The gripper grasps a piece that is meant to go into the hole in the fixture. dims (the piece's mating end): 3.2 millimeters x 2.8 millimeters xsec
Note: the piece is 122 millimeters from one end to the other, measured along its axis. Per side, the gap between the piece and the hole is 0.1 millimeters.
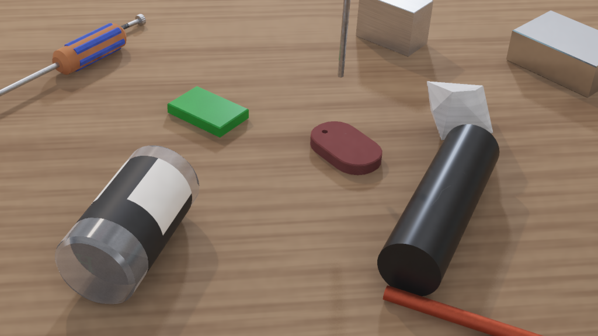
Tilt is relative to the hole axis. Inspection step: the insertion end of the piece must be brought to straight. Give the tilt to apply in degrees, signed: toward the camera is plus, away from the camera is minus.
3°

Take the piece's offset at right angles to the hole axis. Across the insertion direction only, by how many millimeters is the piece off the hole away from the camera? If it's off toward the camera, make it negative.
-3 mm

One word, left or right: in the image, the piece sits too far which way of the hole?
right

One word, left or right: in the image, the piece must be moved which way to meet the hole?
left
